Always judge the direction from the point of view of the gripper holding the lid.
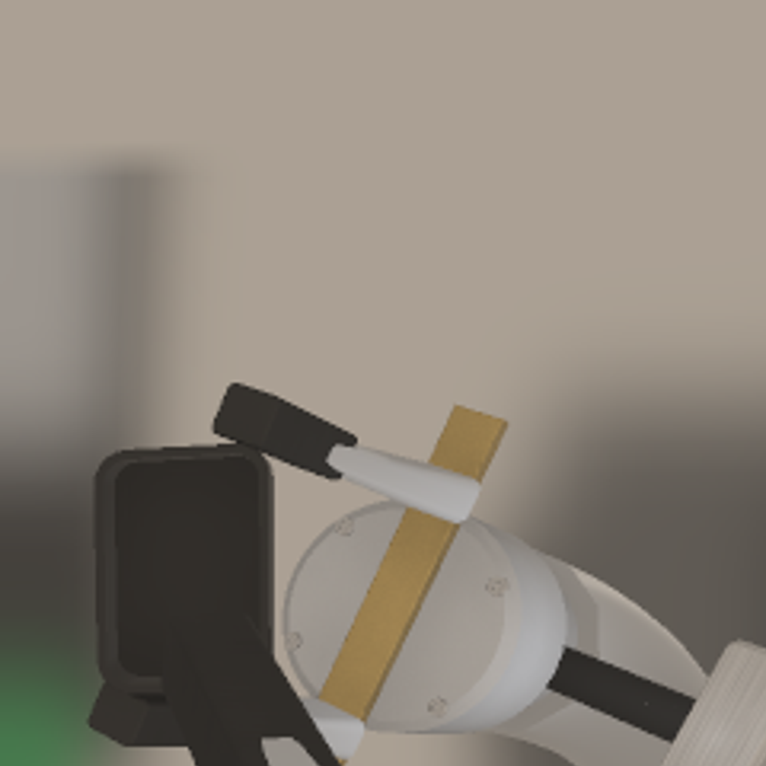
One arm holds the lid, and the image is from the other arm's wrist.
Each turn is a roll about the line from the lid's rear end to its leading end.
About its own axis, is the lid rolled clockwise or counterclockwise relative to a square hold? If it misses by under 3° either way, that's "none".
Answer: clockwise
